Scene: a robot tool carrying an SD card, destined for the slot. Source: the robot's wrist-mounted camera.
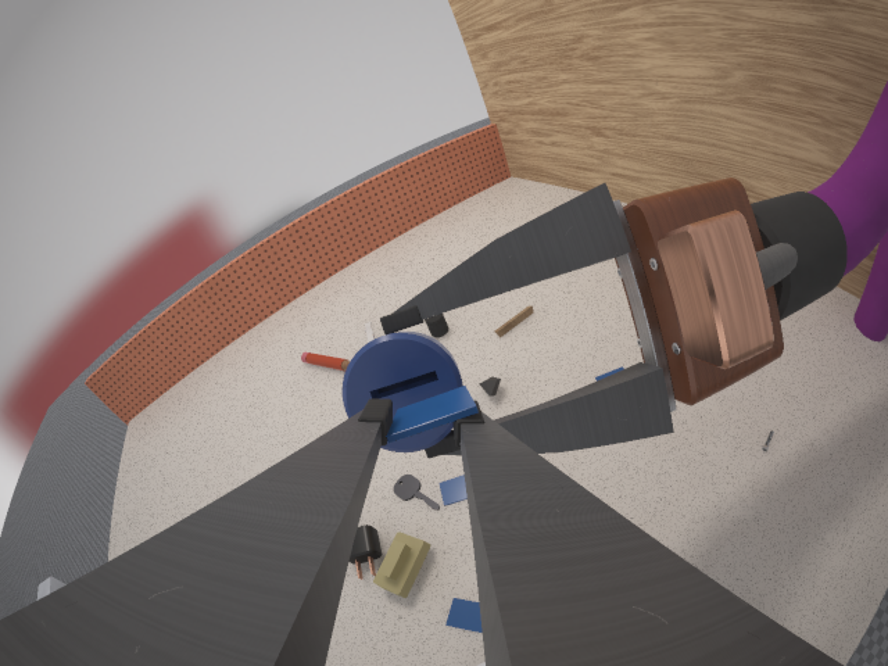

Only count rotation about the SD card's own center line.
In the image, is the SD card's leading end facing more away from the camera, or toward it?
Away
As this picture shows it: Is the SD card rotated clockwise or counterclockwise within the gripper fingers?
Counterclockwise
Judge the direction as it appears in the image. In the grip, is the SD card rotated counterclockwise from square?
Yes
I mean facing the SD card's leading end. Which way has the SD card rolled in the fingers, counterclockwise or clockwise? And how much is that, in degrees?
21 deg clockwise
